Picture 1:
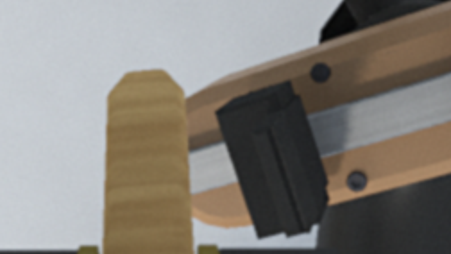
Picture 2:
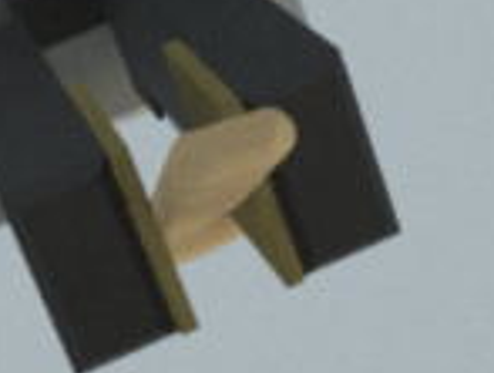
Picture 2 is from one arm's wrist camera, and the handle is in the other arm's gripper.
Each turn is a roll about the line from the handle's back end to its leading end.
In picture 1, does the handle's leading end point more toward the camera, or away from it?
Away
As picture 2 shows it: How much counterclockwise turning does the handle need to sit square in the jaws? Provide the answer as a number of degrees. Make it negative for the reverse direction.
5
